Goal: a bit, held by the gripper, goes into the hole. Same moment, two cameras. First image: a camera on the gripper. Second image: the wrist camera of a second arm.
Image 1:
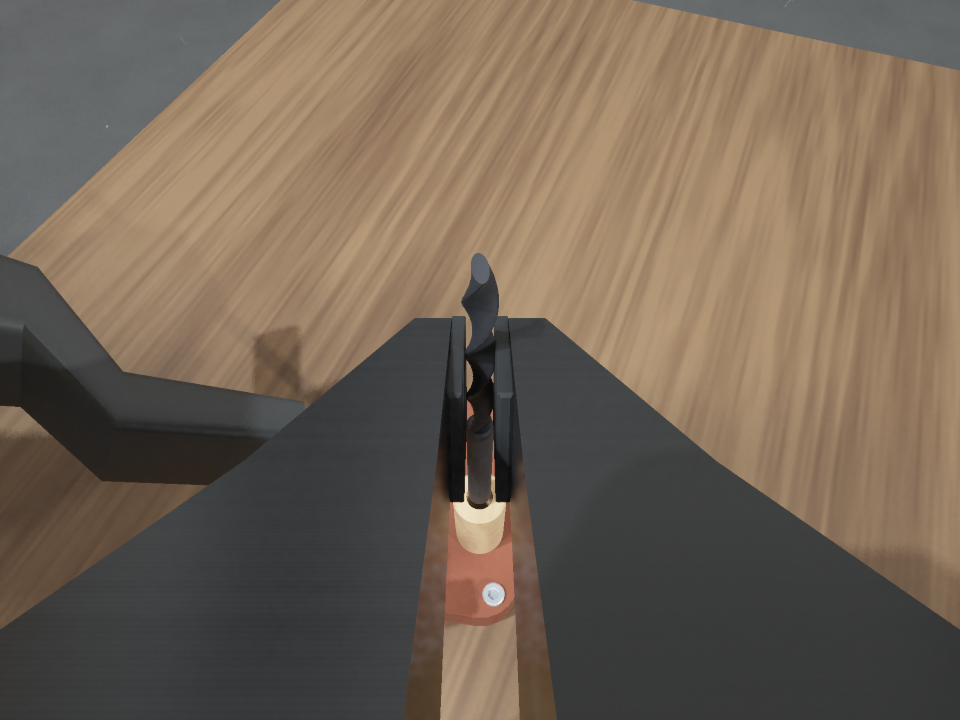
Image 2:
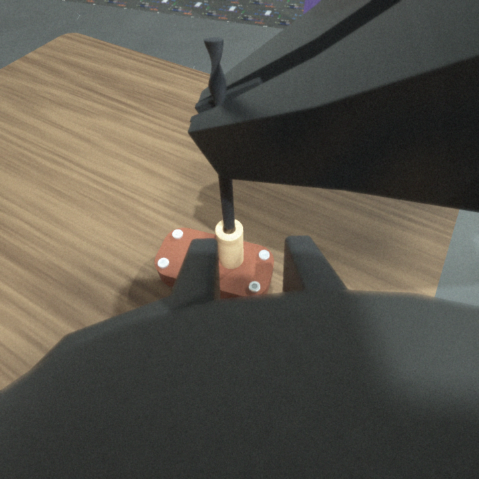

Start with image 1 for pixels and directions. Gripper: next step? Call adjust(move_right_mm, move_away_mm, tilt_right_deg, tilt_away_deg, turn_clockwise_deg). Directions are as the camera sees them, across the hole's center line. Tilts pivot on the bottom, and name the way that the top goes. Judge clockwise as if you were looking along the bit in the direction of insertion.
adjust(0.0, 0.2, 0, 0, 0)
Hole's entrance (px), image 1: (479, 496)
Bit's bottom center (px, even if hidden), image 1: (479, 494)
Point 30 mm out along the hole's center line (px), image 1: (479, 435)
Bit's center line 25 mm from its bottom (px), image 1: (479, 443)
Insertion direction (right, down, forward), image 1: [0.00, 0.53, 0.85]
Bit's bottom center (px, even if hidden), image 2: (229, 225)
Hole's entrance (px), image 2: (229, 228)
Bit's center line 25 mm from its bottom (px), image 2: (225, 182)
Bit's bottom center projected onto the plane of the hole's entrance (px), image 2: (229, 228)
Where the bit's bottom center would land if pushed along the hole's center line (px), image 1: (479, 497)
